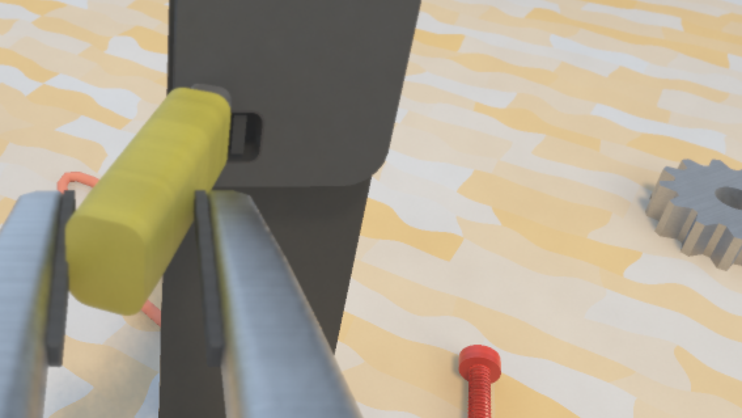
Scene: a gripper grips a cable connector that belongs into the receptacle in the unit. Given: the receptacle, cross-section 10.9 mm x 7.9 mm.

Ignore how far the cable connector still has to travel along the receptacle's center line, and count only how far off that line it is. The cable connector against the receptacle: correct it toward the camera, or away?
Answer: away
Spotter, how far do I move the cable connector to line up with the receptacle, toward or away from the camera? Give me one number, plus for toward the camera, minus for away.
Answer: -7.6 mm
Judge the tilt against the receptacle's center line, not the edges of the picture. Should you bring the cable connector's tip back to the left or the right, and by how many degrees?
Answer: The left, 19.2°
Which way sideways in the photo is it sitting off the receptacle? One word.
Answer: left
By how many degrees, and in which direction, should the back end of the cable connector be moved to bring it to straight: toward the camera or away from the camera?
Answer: 10.3°, away from the camera
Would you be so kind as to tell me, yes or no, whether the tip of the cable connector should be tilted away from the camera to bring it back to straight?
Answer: No
